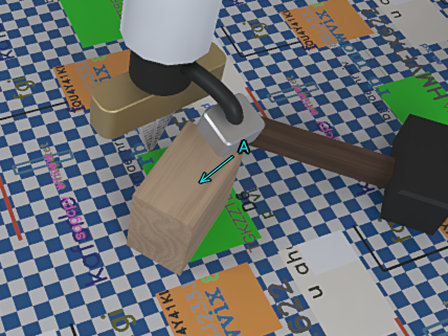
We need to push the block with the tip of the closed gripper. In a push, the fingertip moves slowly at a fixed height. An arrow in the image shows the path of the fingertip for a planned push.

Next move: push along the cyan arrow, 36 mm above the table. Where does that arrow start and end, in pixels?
From [232, 156] to [200, 181]

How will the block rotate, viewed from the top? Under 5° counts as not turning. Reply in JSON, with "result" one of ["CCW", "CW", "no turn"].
{"result": "no turn"}
